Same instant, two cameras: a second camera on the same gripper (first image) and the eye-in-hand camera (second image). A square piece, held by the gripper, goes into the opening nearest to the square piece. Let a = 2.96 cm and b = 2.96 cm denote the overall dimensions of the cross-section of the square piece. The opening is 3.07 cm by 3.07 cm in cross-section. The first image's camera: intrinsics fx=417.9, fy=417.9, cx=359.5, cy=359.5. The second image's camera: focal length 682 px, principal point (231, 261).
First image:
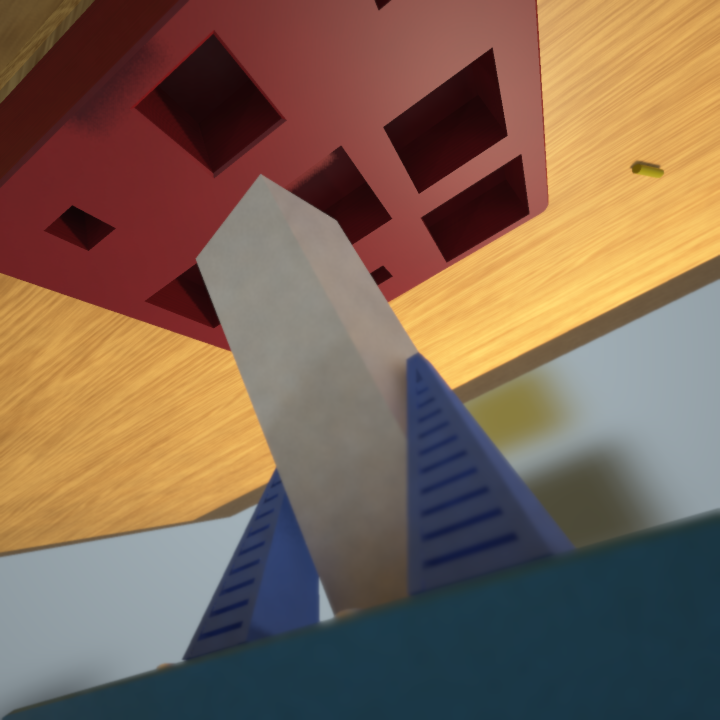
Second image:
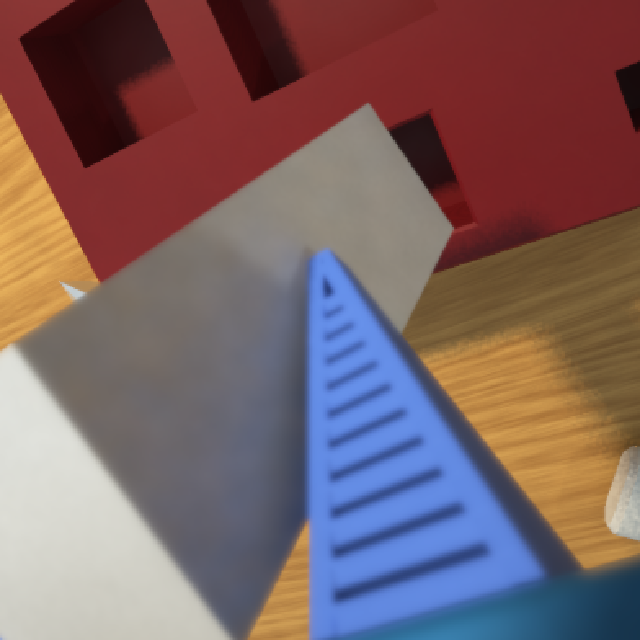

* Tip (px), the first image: (269, 238)
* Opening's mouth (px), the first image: (213, 115)
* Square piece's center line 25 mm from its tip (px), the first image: (302, 303)
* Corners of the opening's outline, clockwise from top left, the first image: (134, 109), (213, 35), (282, 120), (213, 175)
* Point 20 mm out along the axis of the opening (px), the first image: (228, 159)
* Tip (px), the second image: (351, 203)
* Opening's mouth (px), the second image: (395, 191)
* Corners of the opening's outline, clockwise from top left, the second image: (320, 160), (429, 114), (474, 223), (365, 261)
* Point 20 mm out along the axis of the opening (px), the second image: (385, 211)
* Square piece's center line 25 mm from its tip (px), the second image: (309, 247)
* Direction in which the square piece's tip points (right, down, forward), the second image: [0.43, -0.37, 0.82]
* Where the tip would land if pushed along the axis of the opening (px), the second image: (382, 160)
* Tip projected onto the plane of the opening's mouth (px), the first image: (234, 135)
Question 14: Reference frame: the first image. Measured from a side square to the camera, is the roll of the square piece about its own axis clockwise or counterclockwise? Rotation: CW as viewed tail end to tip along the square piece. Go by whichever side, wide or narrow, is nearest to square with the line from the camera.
Counterclockwise
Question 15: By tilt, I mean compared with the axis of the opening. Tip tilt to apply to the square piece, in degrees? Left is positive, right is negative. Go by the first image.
-6°
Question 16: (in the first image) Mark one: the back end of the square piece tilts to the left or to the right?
right
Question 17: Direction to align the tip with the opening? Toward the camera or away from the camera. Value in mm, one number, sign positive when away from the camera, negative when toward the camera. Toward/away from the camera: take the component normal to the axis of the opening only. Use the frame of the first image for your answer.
-8
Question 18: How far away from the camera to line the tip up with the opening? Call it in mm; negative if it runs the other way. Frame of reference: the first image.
-8
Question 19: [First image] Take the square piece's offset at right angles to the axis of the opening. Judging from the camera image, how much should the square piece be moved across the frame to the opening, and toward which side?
4 mm toward the left
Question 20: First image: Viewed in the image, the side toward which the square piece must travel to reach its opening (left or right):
Left
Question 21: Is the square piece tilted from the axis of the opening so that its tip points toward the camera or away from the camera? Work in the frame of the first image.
Away
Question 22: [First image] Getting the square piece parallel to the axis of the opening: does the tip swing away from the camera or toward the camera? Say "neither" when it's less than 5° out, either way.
neither
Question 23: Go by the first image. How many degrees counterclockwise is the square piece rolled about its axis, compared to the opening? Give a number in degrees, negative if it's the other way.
11
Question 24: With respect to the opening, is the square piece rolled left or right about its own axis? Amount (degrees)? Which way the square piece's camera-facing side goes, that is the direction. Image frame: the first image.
Left, 11°
